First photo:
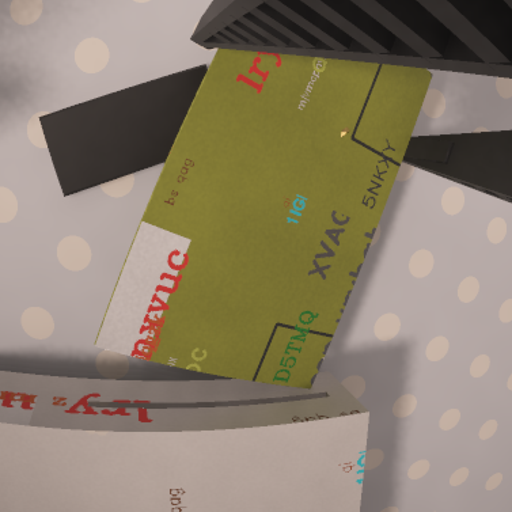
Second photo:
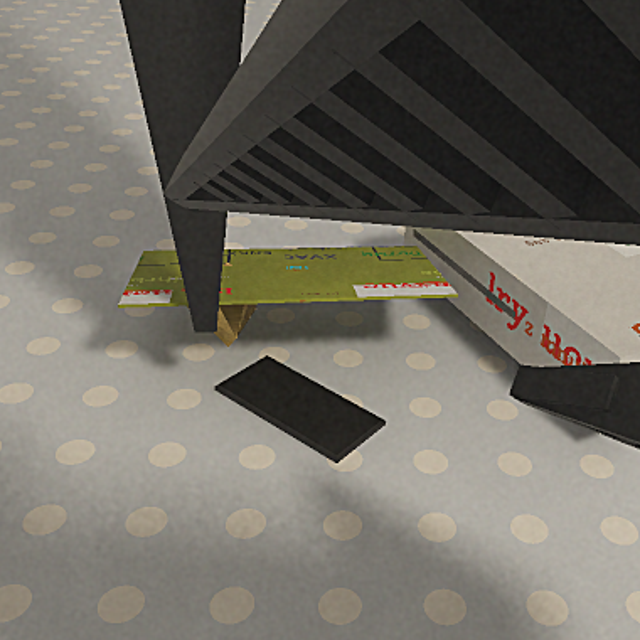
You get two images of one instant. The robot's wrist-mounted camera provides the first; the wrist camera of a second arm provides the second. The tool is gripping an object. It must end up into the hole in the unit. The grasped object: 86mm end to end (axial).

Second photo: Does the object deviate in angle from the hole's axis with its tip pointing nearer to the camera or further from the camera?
Nearer
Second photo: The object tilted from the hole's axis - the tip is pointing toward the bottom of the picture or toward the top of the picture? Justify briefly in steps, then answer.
Tip at (435, 268)
50 mm back along its center line: (265, 272)
If it were straight, that would be at (278, 303)
The difference has a component of 33.9 px toward the top of the picture
At about 3.62 px/mm, that's 33.9 / 3.62 = 9.4 mm
Its tail end leans asin(9.4 / 50) = 11° that way, so its tip points toward the bottom of the picture
=> Down
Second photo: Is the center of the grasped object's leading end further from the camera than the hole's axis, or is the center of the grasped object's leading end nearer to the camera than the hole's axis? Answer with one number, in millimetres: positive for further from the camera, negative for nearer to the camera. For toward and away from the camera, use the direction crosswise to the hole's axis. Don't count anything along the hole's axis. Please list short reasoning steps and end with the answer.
The second photo: tip at (435, 268), hole at (460, 270)
The first photo: tip at (213, 374), hole at (212, 404)
Let g be the gap along the axis, d the offset away from the second photo's camera, and s the offset downward in the second photo
s ≈ -2.2 mm
In the second photo it looks 7.0 mm out along the axis: 0.84 g + 0.54 d = 7.0
In the first photo it looks 0.4 mm across the axis (right is positive): 0.73 d - 0.69 s = 0.4
Solving: g = 9.3 mm, d = -1.5 mm
=> -1.5
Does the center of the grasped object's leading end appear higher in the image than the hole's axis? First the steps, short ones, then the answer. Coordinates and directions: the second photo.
Tip at (435, 268), hole at (460, 270)
Gap along the axis ≈ 9.2 mm
Pushed straight in, it lands at (461, 263)
Its miss has a component of 7.1 px toward the top of the picture
Scale that way ≈ 3.28 px/mm
Offset = 7.1 / 3.28 = 2.2 mm
=> Yes
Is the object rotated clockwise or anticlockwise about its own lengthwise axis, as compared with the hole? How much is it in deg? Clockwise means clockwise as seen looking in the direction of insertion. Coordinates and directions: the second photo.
14° anticlockwise
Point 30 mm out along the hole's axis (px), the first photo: (212, 280)
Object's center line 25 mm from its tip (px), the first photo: (255, 271)
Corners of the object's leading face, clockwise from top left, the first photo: (100, 346), (304, 387), (306, 388), (101, 348)
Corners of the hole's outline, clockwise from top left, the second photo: (413, 228), (515, 312), (514, 319), (413, 235)
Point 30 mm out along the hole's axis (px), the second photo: (374, 290)
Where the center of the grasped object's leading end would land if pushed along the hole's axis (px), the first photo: (214, 409)
